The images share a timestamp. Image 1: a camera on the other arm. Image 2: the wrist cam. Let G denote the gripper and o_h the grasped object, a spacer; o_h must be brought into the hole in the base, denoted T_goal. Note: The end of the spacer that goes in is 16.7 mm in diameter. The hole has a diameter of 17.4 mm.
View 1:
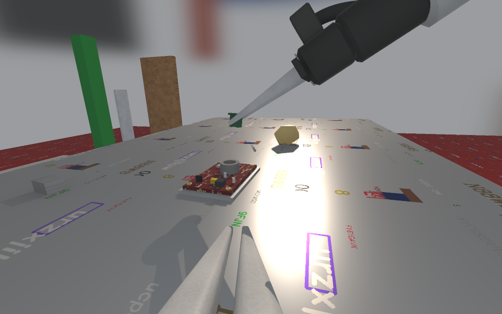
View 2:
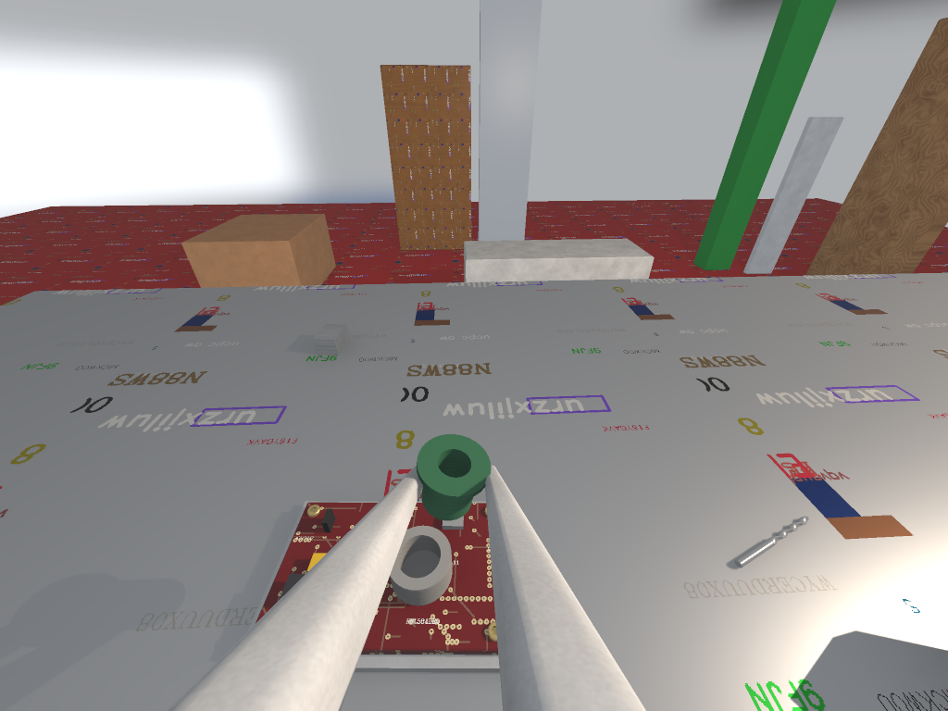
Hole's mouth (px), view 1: (229, 162)
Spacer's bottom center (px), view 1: (235, 127)
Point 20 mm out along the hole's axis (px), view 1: (229, 147)
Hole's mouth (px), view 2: (419, 555)
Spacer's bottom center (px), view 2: (446, 496)
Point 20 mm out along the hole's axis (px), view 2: (415, 527)
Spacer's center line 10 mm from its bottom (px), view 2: (451, 478)
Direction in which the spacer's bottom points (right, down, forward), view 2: [-0.17, 0.80, 0.58]
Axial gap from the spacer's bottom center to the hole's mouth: 45.5 mm
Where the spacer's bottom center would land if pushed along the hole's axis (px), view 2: (451, 567)
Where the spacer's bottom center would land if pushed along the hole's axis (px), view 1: (236, 159)
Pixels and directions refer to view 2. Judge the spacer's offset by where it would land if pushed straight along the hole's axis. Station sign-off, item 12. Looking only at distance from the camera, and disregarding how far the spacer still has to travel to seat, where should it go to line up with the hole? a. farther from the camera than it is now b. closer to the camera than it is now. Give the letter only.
a
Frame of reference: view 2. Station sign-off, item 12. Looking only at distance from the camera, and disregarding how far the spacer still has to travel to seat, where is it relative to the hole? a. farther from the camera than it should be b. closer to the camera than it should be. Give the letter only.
b
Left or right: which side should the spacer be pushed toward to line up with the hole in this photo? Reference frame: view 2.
left
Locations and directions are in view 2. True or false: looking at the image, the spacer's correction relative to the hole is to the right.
False
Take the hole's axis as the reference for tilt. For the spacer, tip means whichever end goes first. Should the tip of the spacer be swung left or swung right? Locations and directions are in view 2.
It should be swung right.
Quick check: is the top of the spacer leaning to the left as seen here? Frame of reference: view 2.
No.
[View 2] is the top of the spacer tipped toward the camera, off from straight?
yes
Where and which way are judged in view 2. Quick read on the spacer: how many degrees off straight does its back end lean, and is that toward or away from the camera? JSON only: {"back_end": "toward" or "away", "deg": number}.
{"back_end": "toward", "deg": 4}
